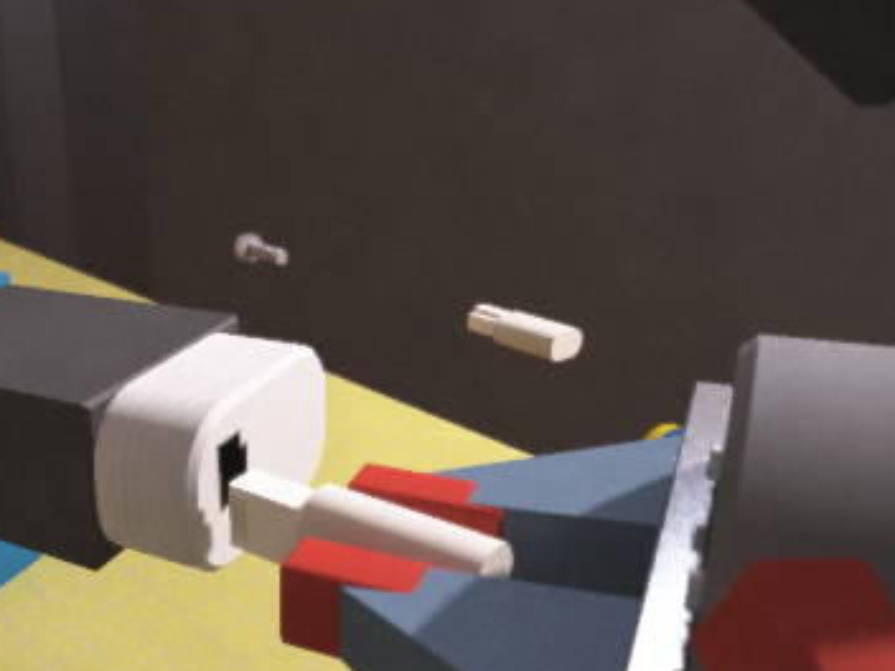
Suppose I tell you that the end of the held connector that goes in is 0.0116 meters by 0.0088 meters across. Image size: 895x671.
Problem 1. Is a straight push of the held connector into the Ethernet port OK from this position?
Not yet. Tilt the held connector's rear end 5.2 deg toward the top of the picture and 7.9 deg to the far side, pivoting on its tip. Move the held connector 5.4 mm toward the top of the picture and 3.6 mm to the far side. Then guide it straight in.

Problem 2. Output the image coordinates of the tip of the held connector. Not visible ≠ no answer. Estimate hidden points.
(240, 506)

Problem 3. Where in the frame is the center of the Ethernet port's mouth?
(229, 471)

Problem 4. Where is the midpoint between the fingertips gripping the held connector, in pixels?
(326, 545)

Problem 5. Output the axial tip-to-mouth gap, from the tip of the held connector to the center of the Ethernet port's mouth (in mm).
5.3 mm

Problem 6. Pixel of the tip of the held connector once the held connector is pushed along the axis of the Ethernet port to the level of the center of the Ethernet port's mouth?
(213, 499)

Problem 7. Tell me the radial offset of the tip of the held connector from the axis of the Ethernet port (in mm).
6.5 mm
